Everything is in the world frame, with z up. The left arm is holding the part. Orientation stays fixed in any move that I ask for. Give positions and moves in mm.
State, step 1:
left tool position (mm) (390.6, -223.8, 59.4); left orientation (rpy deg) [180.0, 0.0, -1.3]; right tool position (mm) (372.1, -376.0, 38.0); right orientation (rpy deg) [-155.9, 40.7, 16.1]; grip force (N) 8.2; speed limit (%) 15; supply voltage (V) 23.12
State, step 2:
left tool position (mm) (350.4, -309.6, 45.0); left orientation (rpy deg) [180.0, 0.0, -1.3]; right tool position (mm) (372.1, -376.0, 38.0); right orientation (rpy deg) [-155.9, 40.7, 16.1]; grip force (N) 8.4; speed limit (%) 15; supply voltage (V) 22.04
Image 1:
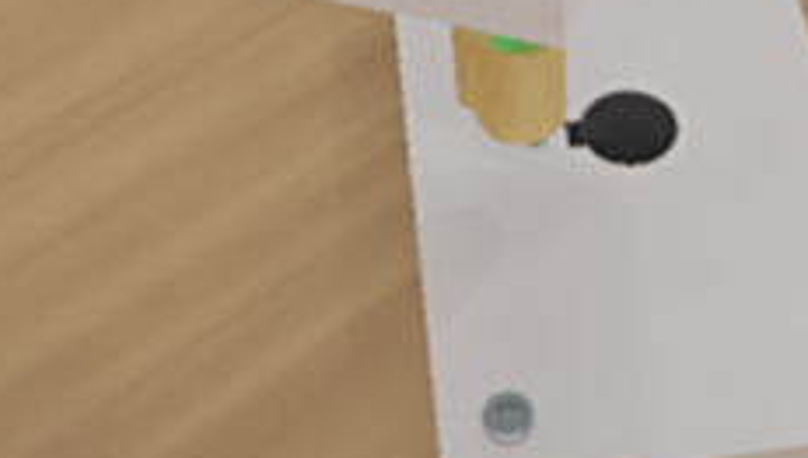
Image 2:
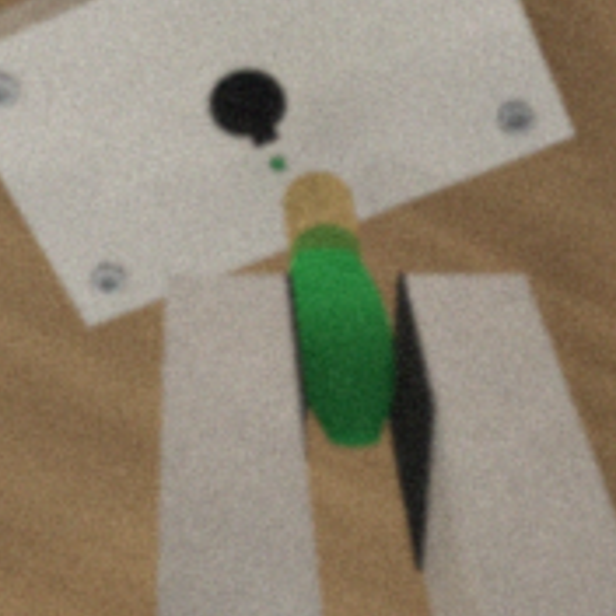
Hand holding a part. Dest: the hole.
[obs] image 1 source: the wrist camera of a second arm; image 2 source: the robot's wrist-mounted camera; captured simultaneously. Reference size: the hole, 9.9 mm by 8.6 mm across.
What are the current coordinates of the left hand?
(350.4, -309.6, 45.0)

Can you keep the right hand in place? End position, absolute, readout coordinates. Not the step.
(372.1, -376.0, 38.0)
